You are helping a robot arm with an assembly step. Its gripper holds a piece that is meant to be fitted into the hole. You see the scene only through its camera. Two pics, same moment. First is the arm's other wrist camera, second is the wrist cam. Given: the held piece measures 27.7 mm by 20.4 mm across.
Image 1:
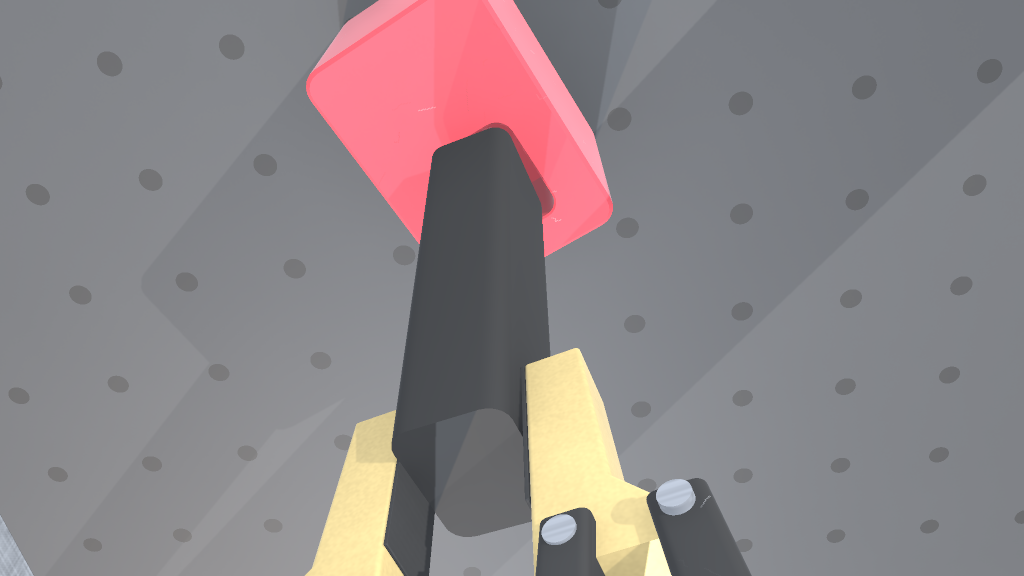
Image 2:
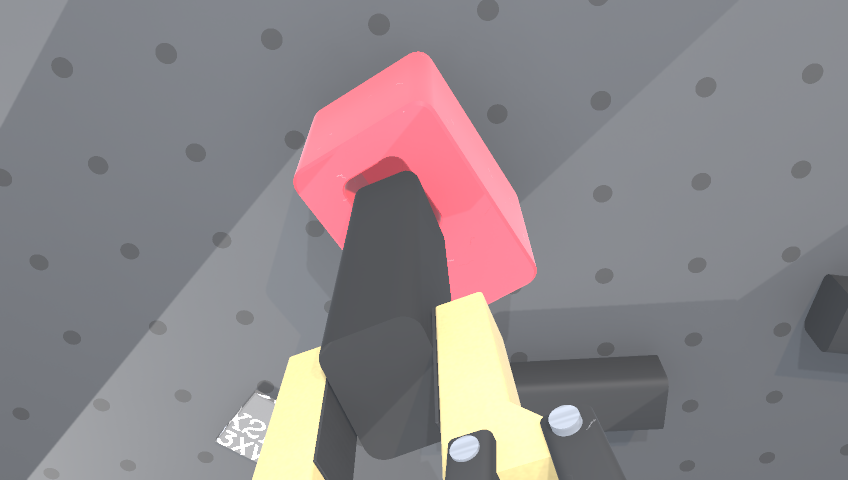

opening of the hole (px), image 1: [496, 184]
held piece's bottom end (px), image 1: [487, 184]
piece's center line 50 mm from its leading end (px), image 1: [483, 309]
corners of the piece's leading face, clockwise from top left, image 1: [426, 151], [504, 122], [546, 214], [472, 240]
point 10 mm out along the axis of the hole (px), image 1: [496, 200]
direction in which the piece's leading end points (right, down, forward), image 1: [0.00, -0.60, 0.80]
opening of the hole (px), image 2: [393, 205]
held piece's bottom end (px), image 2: [400, 220]
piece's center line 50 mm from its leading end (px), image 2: [397, 290]
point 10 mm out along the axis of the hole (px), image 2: [392, 220]
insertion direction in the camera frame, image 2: [-0.01, -0.49, 0.87]
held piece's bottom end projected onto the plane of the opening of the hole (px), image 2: [400, 212]
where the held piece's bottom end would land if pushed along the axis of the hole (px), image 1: [488, 176]
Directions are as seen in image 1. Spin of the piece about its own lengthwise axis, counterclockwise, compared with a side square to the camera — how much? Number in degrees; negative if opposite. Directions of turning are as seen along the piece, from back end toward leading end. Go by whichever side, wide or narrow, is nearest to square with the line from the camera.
24.9
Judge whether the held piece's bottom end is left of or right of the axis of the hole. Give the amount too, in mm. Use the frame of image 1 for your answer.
left, 2.3 mm
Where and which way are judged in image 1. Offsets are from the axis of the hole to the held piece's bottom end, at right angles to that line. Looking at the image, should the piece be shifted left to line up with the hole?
No
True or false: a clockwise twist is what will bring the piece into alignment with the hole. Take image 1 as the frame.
False
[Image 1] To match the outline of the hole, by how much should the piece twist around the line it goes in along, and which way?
Anticlockwise, 9.8°.
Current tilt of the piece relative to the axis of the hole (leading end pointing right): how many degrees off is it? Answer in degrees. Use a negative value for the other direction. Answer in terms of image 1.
0.0
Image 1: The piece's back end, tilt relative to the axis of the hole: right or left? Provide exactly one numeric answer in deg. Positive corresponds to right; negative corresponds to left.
0.0
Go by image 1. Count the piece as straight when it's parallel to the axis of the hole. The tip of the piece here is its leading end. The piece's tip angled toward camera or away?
toward
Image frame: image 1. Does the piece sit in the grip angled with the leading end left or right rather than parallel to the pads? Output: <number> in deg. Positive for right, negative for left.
3.2
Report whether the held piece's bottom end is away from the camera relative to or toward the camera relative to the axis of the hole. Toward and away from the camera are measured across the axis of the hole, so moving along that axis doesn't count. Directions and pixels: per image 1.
toward
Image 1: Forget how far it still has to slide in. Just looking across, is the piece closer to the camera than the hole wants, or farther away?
closer
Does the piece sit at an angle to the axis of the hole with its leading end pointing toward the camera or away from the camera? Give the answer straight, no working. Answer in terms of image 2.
away
